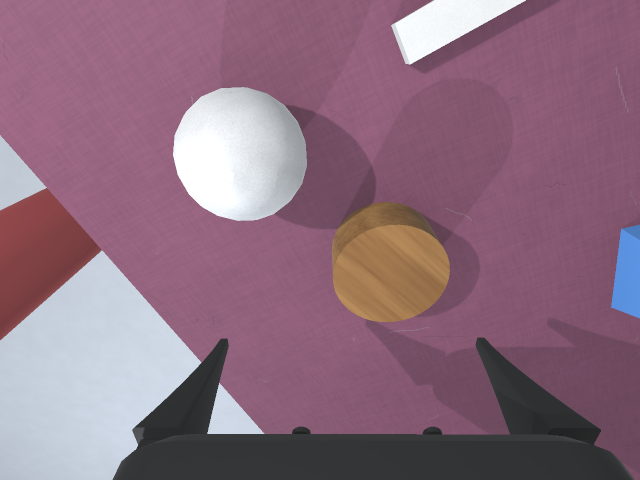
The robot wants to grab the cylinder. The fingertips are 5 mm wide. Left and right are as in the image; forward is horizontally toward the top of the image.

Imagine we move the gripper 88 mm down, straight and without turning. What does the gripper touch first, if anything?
The cylinder

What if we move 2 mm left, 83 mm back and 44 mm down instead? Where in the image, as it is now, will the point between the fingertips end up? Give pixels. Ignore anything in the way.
[338, 390]
